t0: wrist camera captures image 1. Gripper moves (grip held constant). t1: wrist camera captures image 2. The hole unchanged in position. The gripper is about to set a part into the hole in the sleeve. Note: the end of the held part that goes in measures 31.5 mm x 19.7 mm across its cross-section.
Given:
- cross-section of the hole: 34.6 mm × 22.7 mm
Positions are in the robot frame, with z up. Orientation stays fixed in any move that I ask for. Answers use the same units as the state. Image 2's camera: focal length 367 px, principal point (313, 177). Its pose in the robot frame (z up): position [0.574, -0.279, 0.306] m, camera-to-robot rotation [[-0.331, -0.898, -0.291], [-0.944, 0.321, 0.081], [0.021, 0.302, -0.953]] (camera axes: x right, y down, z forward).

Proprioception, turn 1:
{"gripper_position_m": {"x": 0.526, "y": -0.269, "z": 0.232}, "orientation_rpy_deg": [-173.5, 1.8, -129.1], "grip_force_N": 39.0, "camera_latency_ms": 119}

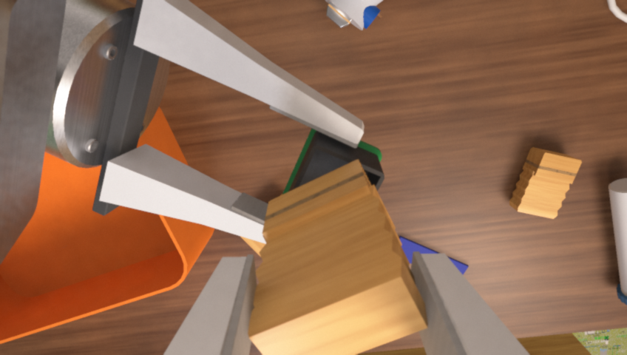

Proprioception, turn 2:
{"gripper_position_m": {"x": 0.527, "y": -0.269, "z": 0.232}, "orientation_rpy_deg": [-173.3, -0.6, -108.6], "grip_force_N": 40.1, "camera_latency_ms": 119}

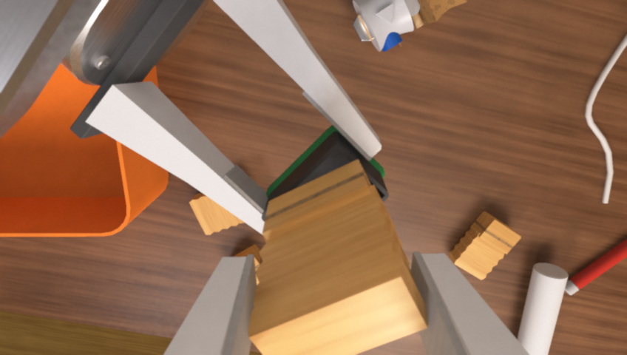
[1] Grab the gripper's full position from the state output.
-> {"x": 0.527, "y": -0.269, "z": 0.232}
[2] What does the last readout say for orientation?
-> [-173.3, -0.6, -108.6]
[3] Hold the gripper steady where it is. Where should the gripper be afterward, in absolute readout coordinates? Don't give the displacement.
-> {"x": 0.527, "y": -0.269, "z": 0.232}
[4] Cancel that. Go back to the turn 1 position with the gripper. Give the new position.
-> {"x": 0.526, "y": -0.269, "z": 0.232}
